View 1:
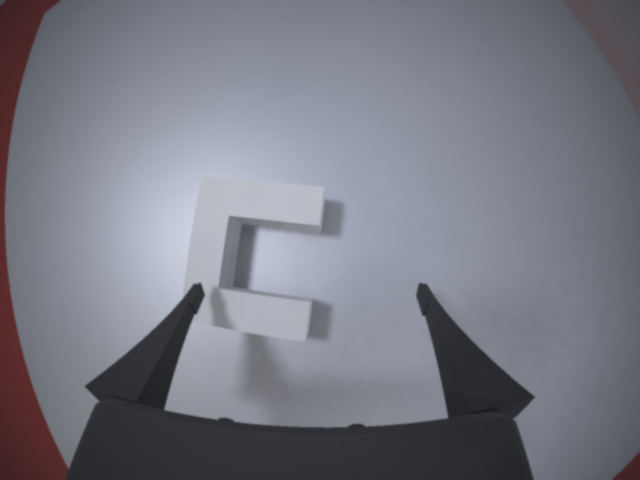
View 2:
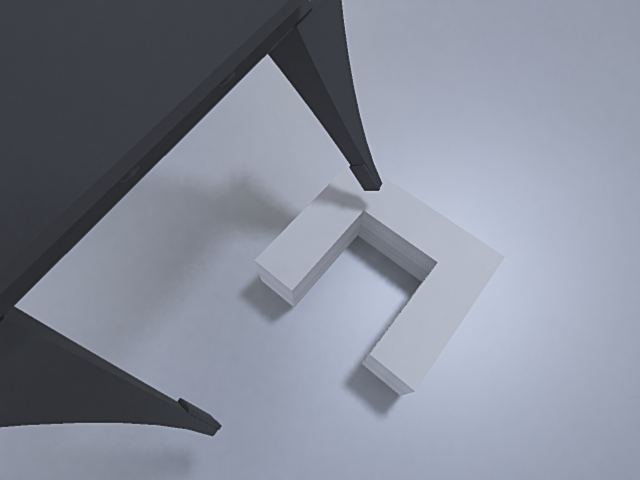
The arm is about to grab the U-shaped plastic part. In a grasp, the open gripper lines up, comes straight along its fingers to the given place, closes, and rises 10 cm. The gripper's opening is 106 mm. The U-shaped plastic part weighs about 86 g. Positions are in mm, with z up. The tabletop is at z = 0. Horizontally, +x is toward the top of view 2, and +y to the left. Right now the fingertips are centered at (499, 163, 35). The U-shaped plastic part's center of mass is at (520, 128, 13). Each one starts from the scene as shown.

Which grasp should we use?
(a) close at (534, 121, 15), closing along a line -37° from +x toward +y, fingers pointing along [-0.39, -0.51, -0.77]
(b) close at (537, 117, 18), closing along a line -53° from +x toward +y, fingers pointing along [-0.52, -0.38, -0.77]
(a)

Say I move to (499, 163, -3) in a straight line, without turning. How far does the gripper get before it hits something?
About 7 mm

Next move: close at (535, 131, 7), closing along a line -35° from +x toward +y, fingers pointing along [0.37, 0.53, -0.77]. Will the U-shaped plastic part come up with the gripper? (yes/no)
yes

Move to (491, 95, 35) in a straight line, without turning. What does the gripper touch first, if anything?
Nothing

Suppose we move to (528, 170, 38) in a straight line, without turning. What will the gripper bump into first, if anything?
Nothing

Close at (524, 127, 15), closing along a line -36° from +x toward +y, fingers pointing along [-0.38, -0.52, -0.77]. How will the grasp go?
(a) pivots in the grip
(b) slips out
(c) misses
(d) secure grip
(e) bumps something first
d
